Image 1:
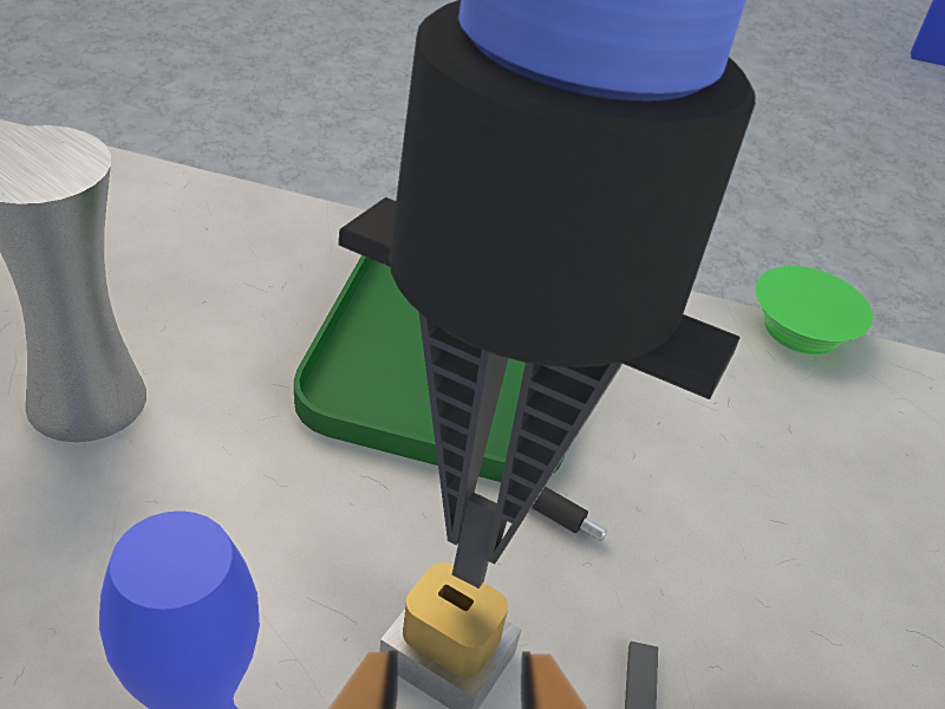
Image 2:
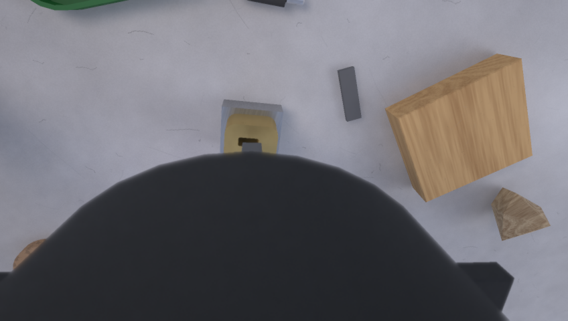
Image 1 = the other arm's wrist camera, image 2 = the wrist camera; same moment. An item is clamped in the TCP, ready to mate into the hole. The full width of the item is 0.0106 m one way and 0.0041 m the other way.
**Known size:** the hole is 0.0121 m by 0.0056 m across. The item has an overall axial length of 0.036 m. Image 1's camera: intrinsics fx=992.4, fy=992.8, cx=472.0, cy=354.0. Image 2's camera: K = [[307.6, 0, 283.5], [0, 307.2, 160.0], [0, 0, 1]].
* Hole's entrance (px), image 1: (455, 597)
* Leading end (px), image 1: (467, 577)
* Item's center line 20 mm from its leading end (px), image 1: (477, 537)
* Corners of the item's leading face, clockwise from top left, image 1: (456, 566), (484, 580), (479, 588), (451, 574)
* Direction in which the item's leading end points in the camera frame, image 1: [-0.15, 0.79, 0.59]
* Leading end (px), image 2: (251, 146)
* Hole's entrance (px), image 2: (248, 142)
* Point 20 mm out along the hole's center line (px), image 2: (247, 157)
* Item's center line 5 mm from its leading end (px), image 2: (251, 149)
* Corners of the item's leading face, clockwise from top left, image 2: (242, 142), (261, 142), (261, 149), (242, 149)
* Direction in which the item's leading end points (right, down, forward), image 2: [-0.09, -0.35, 0.93]
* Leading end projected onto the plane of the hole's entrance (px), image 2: (252, 138)
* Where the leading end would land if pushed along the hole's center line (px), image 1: (464, 595)

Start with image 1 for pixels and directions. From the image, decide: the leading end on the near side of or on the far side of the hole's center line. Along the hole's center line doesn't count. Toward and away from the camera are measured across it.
Far side

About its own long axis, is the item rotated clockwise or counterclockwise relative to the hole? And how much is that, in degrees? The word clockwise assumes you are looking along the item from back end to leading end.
3.8° counterclockwise

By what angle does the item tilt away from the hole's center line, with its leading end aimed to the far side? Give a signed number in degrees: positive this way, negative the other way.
-6.1

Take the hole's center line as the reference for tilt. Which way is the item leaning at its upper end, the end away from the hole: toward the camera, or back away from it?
Back away from it
